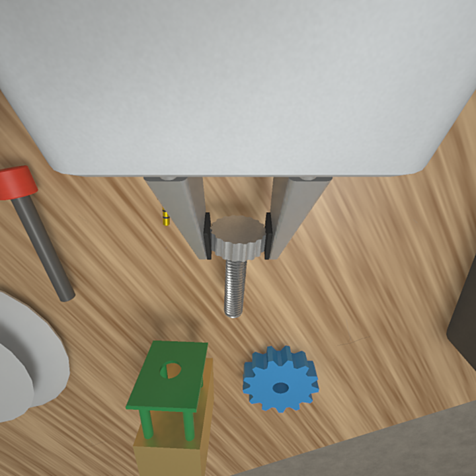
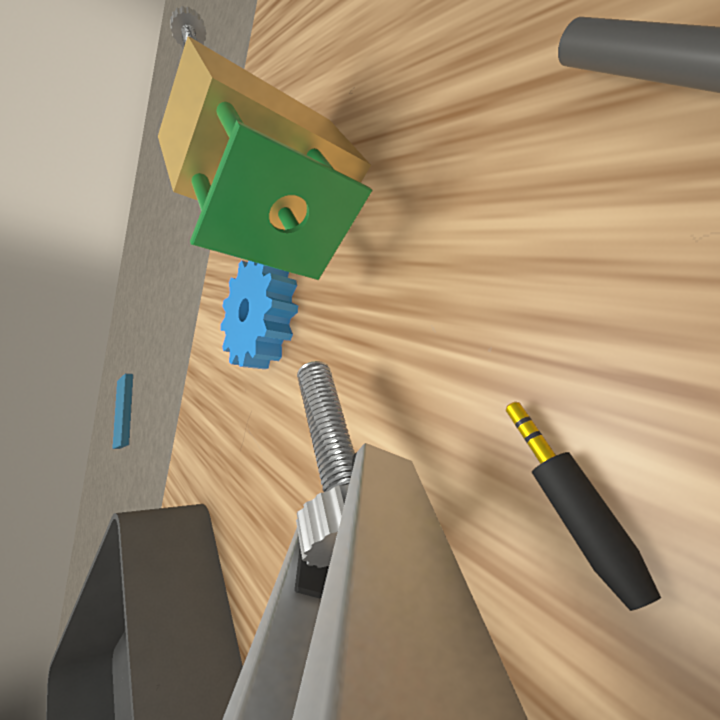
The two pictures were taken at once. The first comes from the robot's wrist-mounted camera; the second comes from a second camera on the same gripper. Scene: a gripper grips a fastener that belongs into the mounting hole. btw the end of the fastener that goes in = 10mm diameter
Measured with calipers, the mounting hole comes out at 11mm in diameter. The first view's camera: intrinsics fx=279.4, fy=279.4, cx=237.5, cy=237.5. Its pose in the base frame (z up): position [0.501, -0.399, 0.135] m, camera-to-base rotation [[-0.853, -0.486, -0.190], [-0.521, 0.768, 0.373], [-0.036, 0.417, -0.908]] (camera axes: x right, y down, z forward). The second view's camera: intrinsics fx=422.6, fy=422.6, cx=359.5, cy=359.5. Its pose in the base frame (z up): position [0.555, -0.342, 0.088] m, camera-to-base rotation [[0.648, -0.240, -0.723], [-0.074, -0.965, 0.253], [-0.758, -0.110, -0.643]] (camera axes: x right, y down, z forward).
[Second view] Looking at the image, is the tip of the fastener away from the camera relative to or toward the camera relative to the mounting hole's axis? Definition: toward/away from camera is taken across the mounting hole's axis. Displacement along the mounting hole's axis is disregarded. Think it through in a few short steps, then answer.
The second view: tip at (313, 371), mounting hole at (289, 214)
The first view: tip at (233, 311), mounting hole at (170, 369)
Let g be the gap along the axis, d the offset away from the second view's camera, and s the offset to the right in the second view
s ≈ -13.5 mm
In the second view it looks 40.0 mm out along the axis: 0.55 g + 0.83 d + 0.08 s = 40.0
In the first view it looks 34.4 mm across the axis (right is positive): 0.88 d - 0.48 s = 34.4
Solving: g = 26.8 mm, d = 31.7 mm
=> away

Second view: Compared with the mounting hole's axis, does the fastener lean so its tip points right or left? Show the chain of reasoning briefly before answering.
Tip at (313, 371)
30 mm back along its center line: (337, 462)
If it were straight, that would be at (353, 459)
The difference has a component of 15.0 px left
At about 4.08 px/mm, that's 15.0 / 4.08 = 3.7 mm
Its back end leans asin(3.7 / 30) = 7° that way, so its tip points right
=> right

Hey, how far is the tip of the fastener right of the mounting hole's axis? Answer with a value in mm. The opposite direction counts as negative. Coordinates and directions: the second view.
-13.5

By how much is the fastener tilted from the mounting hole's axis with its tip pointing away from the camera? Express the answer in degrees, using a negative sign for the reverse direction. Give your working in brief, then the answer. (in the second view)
Tip at (313, 371)
30 mm back along its center line: (337, 462)
If it were straight, that would be at (353, 459)
The difference has a component of 3.9 px toward the camera
At about 1.74 px/mm, that's 3.9 / 1.74 = 2.2 mm
Its back end leans asin(2.2 / 30) = 4° that way, so its tip points away from the camera
=> +4
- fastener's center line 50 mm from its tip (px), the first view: (238, 228)
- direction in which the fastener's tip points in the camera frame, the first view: [-0.06, 0.84, 0.54]
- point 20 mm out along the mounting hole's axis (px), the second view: (314, 257)
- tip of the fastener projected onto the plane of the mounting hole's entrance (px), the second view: (286, 312)
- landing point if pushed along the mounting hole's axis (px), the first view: (232, 349)

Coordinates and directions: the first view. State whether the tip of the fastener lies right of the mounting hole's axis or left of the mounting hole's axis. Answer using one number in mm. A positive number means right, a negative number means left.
+33.5

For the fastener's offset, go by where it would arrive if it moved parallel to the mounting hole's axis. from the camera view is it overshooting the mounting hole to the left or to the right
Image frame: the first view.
to the right

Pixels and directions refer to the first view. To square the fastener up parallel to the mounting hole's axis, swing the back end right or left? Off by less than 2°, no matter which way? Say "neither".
neither
